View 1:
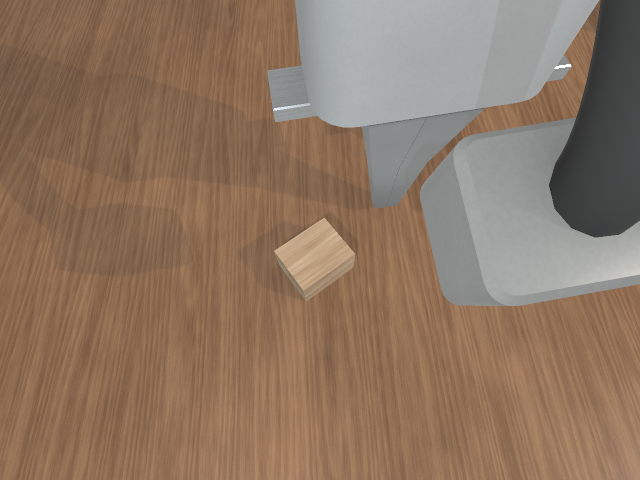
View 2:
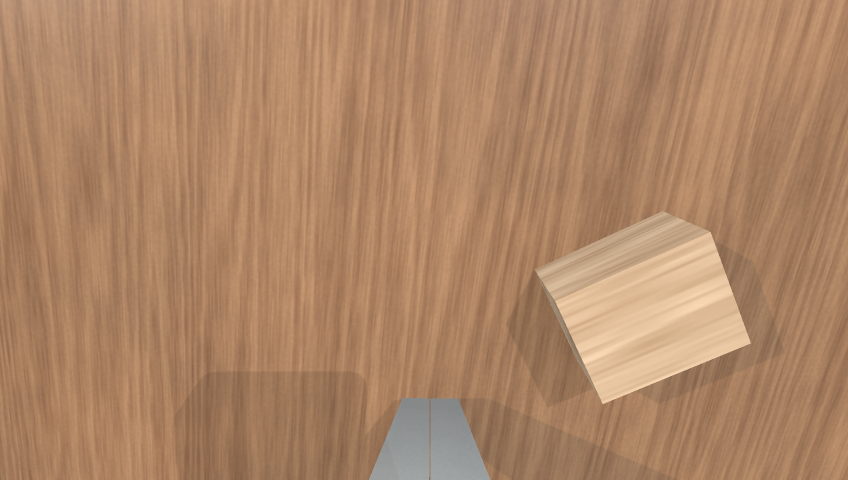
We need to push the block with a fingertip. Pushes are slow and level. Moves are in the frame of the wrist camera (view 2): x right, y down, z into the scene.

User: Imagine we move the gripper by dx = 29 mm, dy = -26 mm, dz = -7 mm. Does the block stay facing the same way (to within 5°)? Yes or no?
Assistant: No

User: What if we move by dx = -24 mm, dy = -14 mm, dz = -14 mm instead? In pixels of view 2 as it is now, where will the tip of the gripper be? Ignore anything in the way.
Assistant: [310, 363]
